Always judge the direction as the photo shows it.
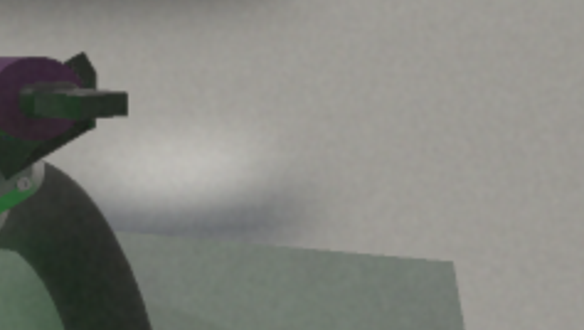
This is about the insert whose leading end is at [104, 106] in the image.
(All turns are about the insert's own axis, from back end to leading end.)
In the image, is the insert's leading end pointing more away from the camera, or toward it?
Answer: Toward
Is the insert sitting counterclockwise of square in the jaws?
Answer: No
